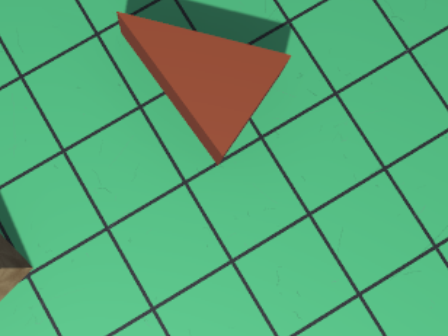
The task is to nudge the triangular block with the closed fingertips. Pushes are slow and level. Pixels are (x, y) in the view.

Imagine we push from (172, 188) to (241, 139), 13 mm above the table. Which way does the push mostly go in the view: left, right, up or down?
right

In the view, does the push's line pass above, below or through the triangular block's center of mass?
Below it

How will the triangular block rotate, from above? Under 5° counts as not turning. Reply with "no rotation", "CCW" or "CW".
CCW
